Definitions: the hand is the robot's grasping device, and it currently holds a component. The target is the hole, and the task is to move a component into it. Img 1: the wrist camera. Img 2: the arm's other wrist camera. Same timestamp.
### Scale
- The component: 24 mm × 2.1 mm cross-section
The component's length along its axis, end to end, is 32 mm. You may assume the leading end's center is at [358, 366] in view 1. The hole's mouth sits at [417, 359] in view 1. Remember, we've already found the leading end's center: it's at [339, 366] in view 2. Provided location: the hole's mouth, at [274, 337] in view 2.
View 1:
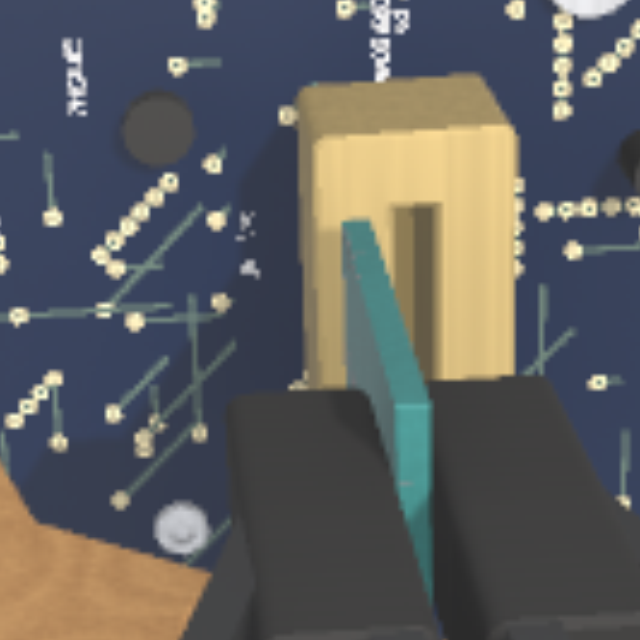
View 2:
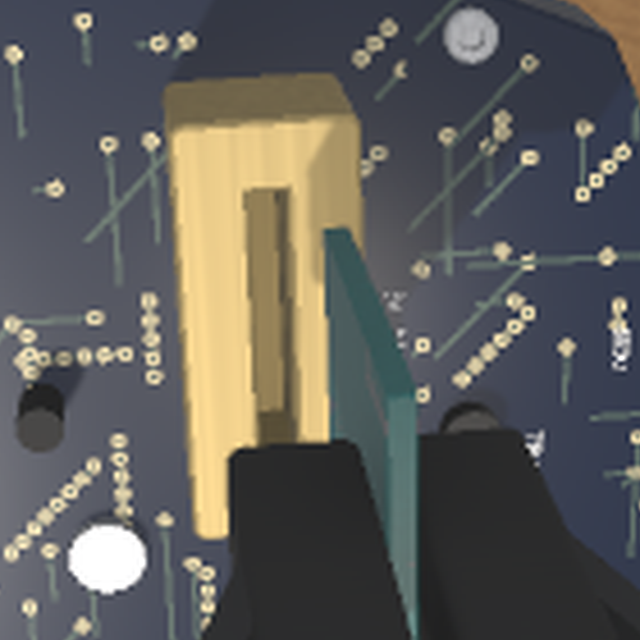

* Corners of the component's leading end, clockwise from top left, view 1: [340, 219], [369, 217], [375, 503], [348, 505]
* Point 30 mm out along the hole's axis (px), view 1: [484, 553]
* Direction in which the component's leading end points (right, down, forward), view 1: [0.02, -0.40, 0.91]
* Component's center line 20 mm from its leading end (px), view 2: [376, 478]
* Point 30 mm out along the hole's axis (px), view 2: [314, 507]
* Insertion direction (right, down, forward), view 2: [0.00, -0.41, 0.91]
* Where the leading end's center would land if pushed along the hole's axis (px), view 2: [334, 349]
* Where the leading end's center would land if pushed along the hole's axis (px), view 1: [353, 347]

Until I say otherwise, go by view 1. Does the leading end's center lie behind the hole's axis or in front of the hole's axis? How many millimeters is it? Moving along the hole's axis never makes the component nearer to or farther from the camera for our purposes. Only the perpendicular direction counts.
2.6 mm in front

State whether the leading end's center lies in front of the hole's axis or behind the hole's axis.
In front

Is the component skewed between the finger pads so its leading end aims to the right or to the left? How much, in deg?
1° right
